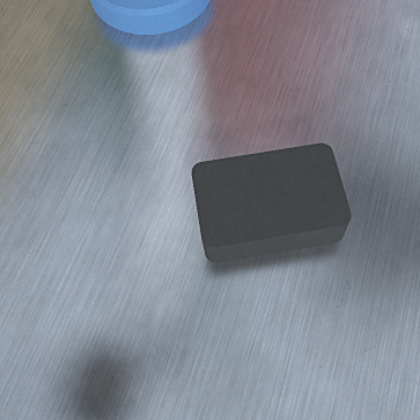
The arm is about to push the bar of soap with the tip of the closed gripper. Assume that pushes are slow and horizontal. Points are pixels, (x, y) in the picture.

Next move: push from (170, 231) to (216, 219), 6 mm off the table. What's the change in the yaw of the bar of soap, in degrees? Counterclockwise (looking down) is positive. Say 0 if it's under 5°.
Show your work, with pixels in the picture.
In the picture, it goes mostly right.
The center of mass is at (268, 202).
The push's line passes through the center of mass.
Pushing right, through the center of mass, slides it with almost no turn.
Answer: 0
